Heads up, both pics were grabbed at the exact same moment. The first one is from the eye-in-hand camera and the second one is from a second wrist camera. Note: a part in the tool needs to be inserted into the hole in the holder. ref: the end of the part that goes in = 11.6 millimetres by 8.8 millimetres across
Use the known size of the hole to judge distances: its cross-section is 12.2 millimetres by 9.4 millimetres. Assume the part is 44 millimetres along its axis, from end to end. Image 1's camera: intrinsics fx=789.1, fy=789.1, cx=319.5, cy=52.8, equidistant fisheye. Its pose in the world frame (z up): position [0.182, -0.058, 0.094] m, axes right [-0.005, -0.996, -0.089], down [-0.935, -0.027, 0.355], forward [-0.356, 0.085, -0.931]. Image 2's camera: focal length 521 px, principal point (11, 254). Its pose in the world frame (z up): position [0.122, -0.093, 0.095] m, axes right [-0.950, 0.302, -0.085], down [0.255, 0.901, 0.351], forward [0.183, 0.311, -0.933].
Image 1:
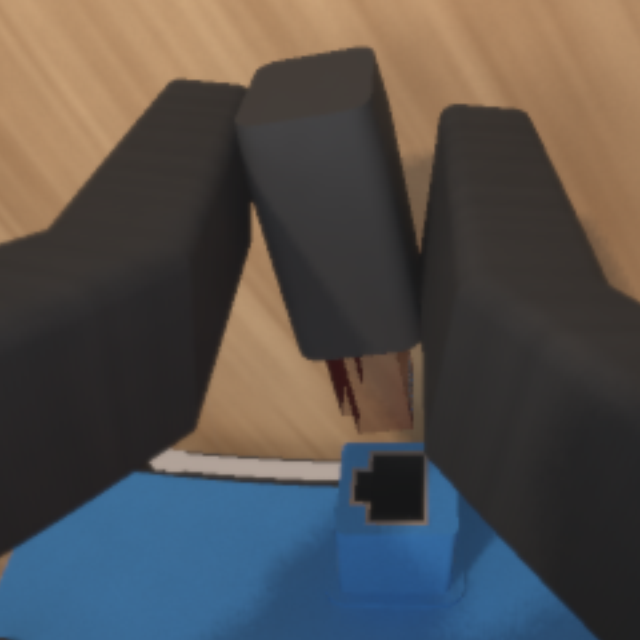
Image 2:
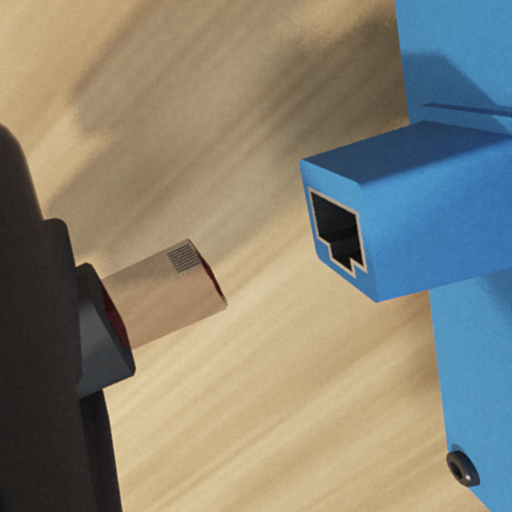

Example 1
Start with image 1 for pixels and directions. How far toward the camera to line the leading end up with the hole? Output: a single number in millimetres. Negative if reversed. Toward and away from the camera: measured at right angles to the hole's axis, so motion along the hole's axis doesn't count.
+1.2

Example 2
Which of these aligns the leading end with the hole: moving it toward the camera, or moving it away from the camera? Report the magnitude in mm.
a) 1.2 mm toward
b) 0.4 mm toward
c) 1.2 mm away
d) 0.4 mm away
a
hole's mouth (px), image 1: (397, 486)
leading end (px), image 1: (386, 399)
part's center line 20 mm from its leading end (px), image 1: (356, 276)
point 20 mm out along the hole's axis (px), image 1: (399, 388)
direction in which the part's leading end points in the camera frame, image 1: [0.22, 0.92, 0.33]
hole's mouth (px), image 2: (335, 226)
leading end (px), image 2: (207, 269)
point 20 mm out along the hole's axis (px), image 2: (185, 269)
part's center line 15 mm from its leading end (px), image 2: (112, 313)
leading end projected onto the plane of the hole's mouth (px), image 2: (333, 234)
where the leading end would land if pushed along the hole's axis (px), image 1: (386, 480)
